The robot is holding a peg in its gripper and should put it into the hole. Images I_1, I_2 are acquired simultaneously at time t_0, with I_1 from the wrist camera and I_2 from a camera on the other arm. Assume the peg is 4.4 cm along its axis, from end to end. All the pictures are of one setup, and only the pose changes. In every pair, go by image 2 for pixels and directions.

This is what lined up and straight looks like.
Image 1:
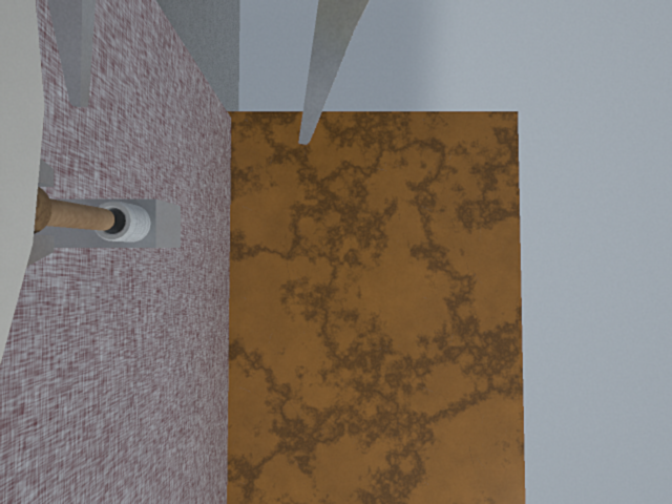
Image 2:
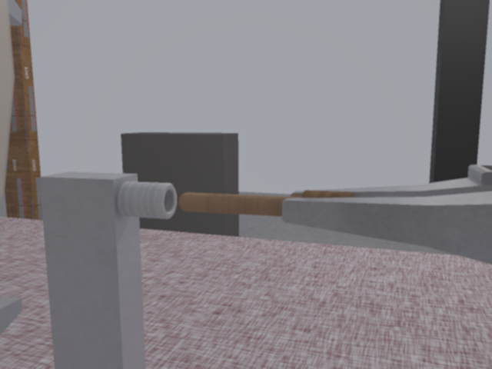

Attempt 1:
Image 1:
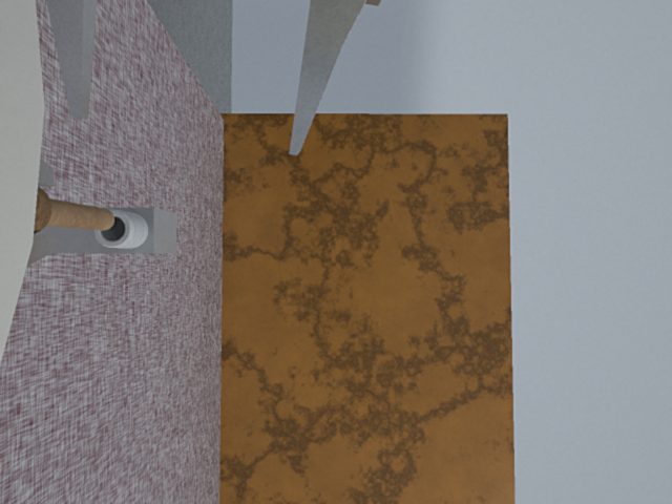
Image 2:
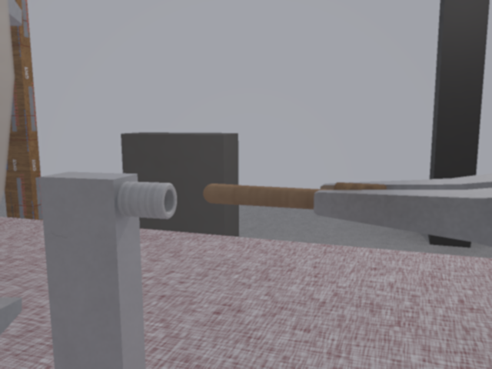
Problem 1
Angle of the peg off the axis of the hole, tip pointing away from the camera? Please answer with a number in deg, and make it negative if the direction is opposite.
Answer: 0
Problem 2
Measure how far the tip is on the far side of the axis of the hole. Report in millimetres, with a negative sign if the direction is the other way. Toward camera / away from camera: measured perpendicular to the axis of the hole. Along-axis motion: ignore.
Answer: -2
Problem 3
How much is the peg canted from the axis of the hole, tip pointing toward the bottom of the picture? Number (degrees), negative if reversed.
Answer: -1
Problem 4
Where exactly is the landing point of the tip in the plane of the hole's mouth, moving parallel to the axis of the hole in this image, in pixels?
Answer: (167, 191)
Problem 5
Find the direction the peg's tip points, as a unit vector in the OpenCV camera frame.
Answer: [-0.96, -0.05, 0.26]

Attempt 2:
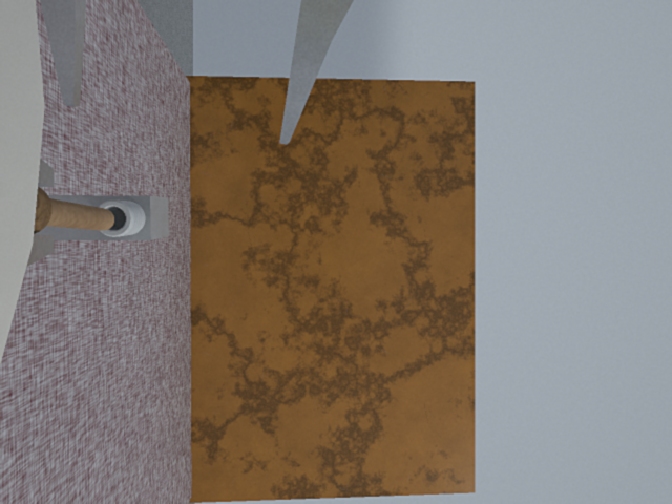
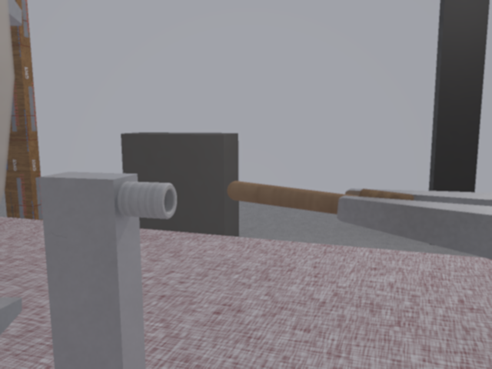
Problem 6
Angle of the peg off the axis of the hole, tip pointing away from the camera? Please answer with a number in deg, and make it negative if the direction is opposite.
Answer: 3
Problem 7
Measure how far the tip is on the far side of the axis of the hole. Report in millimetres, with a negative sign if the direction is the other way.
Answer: -1
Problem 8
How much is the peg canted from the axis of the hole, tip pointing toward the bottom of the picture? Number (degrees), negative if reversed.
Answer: -5
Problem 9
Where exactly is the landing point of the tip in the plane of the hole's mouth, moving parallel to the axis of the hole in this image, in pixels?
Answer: (169, 187)
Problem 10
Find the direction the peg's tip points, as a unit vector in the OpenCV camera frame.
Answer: [-0.94, -0.12, 0.31]

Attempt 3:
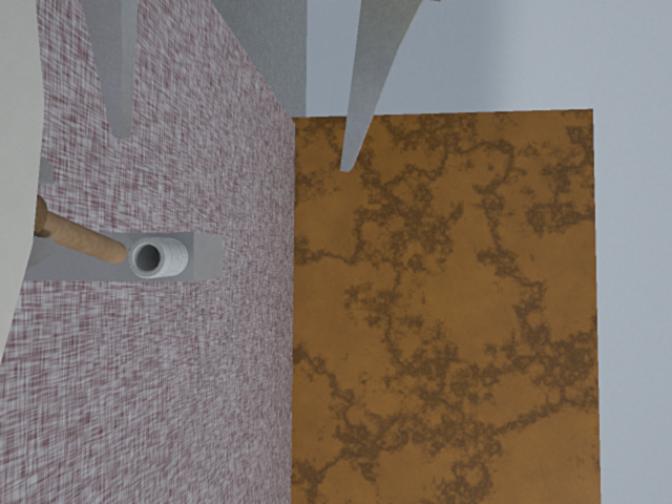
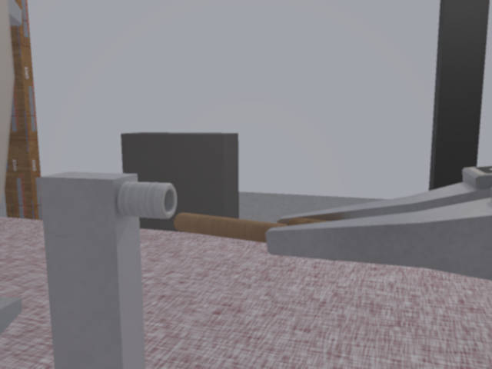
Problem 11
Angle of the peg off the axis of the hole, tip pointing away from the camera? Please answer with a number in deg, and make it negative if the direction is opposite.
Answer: 11
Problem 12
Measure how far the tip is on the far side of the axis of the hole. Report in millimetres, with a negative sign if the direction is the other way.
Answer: 0
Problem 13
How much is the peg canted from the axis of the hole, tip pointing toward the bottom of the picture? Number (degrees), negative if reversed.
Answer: -3
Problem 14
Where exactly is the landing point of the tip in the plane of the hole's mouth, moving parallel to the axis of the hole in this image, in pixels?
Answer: (169, 220)
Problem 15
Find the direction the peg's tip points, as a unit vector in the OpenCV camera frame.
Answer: [-0.89, -0.07, 0.45]

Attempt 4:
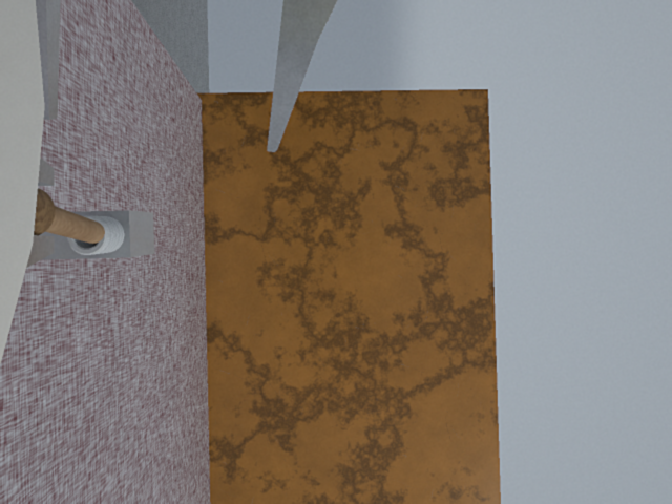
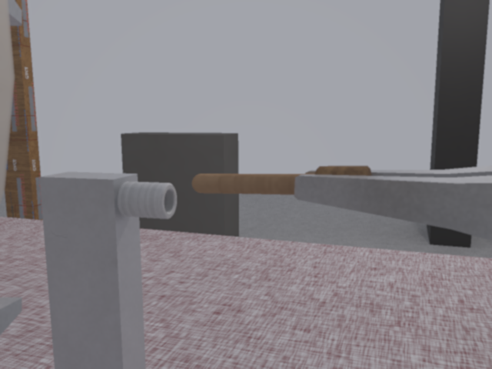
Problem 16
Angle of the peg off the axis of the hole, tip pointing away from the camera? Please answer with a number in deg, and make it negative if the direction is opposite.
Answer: 7
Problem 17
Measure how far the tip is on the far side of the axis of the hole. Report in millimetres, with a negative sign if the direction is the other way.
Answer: -1
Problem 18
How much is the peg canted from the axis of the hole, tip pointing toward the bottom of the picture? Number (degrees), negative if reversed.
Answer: 1
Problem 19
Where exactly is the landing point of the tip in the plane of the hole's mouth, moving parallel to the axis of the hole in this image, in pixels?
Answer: (168, 182)
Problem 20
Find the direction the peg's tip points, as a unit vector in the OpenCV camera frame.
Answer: [-0.93, -0.02, 0.38]

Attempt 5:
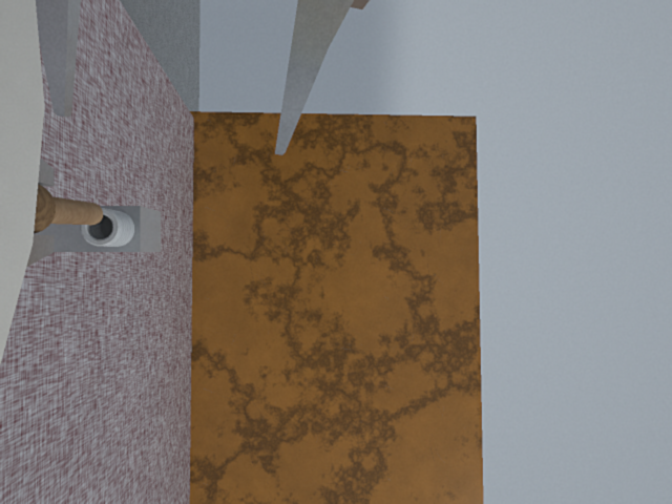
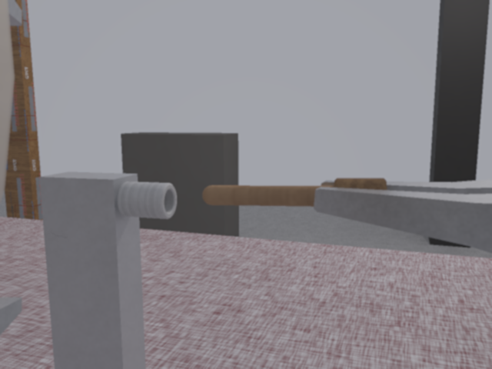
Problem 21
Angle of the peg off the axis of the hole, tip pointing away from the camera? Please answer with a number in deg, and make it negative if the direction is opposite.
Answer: -2
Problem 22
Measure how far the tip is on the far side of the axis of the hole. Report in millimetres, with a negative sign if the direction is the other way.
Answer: -3
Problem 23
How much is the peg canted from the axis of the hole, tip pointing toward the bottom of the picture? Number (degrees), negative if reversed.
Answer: 2
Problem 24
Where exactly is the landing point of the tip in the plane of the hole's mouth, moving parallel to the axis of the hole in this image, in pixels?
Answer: (165, 193)
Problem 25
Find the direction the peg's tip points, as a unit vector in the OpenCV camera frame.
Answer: [-0.97, -0.01, 0.24]
